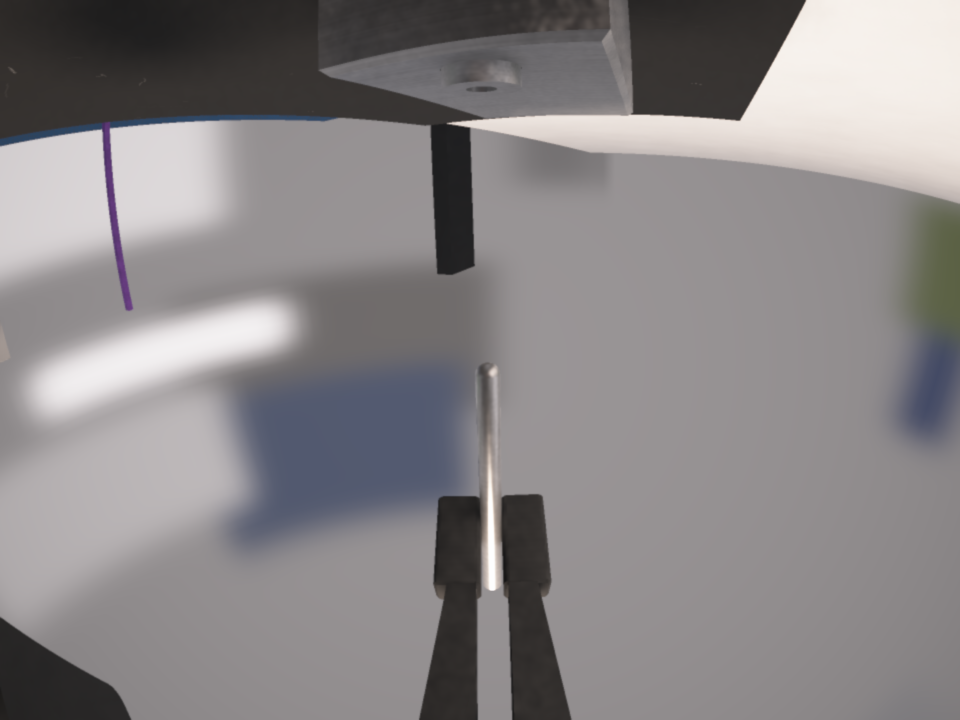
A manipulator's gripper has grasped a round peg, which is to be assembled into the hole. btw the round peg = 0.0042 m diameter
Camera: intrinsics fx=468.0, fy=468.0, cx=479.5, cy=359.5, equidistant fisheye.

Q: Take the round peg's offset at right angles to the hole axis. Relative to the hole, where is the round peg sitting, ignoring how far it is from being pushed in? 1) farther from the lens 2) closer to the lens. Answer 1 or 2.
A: 1
